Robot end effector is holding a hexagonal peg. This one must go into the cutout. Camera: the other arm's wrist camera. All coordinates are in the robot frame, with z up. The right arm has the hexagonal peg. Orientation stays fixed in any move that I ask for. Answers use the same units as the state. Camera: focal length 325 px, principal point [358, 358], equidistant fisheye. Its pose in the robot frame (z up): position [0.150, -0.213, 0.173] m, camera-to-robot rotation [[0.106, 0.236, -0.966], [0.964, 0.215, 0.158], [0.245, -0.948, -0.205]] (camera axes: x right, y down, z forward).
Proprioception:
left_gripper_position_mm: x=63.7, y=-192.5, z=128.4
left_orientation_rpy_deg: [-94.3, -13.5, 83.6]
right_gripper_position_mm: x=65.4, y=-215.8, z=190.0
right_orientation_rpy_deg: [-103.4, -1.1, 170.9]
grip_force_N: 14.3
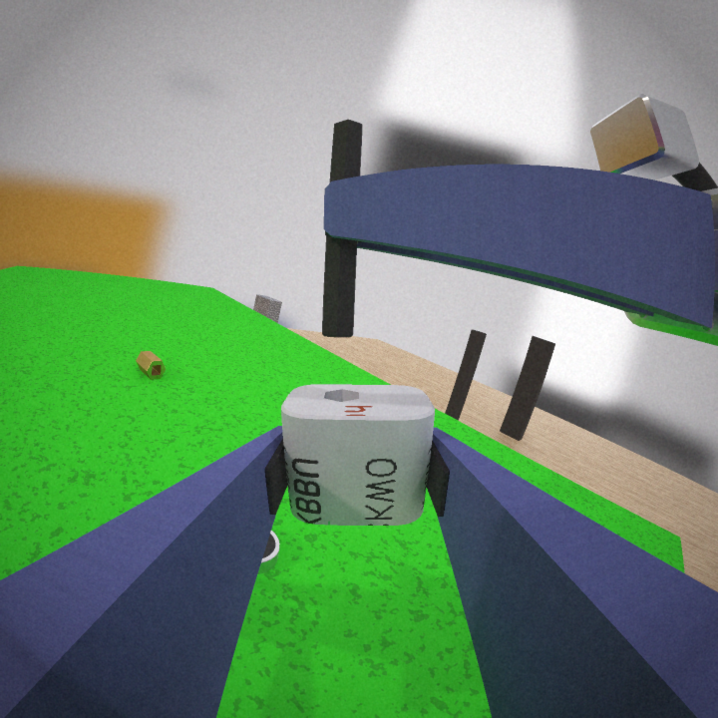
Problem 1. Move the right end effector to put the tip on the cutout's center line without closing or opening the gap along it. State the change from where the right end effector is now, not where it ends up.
x=1.0, y=0.9, z=0.2
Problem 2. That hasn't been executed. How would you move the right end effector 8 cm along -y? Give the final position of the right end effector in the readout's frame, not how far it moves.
x=65.4, y=-295.8, z=190.0
